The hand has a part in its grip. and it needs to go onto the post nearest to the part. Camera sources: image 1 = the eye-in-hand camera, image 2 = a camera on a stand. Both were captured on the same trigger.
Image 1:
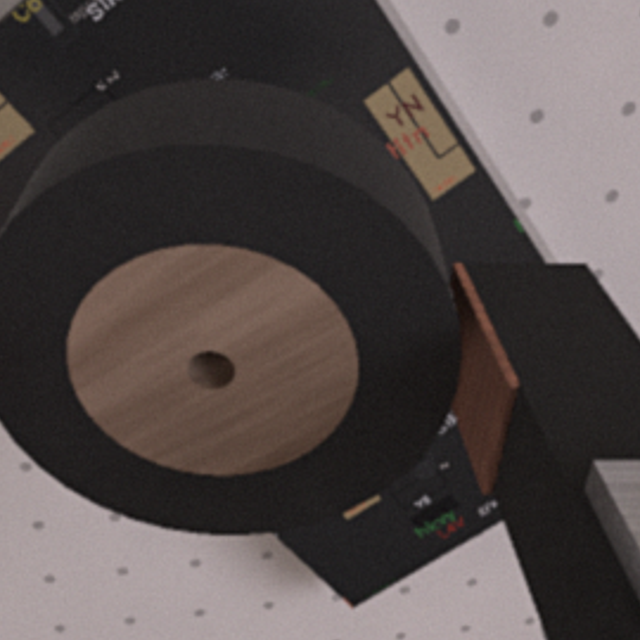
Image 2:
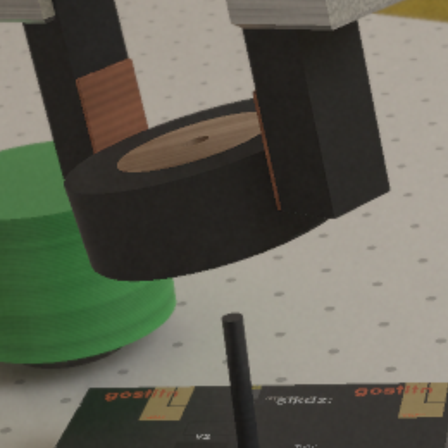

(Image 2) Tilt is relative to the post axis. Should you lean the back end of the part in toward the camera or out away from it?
toward
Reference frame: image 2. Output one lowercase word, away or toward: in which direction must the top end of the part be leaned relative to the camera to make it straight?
toward
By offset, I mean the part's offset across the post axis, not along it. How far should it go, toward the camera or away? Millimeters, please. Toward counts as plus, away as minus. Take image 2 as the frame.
-1 mm
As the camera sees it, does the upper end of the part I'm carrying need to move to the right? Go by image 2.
Yes
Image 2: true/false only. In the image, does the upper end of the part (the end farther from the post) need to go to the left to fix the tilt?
false
